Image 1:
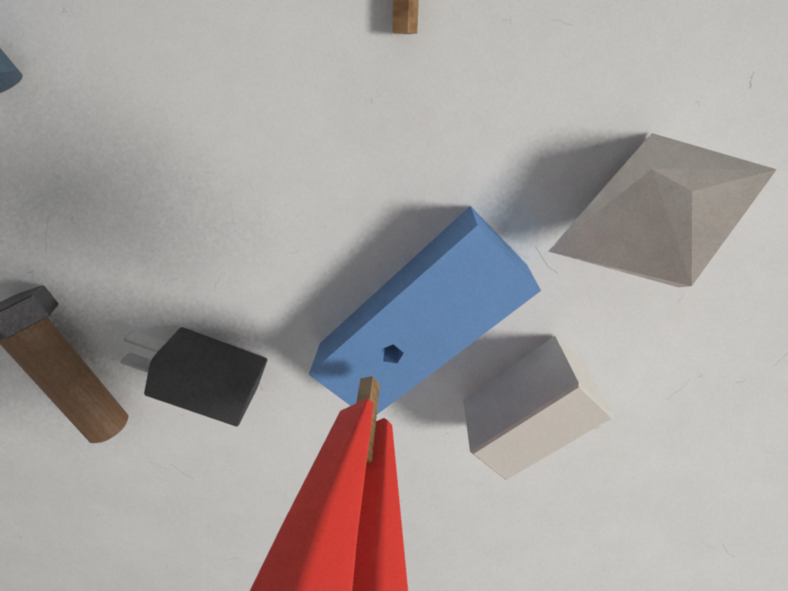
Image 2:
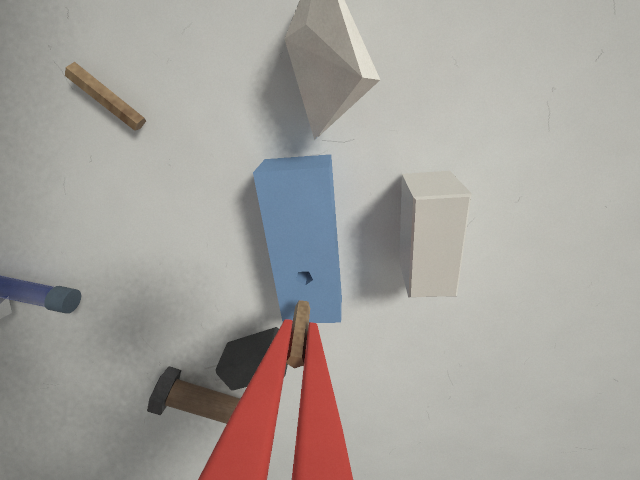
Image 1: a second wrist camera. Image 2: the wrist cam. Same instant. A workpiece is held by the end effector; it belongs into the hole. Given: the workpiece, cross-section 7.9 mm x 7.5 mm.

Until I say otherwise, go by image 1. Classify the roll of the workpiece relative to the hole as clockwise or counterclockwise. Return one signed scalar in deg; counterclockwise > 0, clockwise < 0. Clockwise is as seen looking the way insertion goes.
-12.7
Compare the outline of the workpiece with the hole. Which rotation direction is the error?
Clockwise
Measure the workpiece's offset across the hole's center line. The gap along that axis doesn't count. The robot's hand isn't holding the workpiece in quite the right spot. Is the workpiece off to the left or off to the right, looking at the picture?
It's off to the left.
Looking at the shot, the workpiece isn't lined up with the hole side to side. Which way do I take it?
Right
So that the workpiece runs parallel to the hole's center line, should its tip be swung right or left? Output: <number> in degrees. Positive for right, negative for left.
0.7
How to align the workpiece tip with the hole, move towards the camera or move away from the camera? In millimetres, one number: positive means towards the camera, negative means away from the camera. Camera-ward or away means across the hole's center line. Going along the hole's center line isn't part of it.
8.1
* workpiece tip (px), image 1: (369, 383)
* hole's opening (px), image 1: (391, 354)
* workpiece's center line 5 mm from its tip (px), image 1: (367, 393)
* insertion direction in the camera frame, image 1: [0.05, -0.47, 0.88]
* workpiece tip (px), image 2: (303, 305)
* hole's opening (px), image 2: (304, 277)
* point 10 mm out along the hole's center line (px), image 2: (301, 289)
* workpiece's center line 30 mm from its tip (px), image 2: (296, 352)
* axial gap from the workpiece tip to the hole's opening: 9.5 mm
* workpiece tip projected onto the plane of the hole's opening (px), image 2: (305, 294)
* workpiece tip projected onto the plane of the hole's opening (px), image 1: (371, 368)
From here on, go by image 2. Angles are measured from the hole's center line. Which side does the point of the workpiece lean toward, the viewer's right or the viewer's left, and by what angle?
The viewer's left, 2.0°
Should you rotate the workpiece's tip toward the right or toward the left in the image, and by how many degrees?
Toward the right, 2.0°
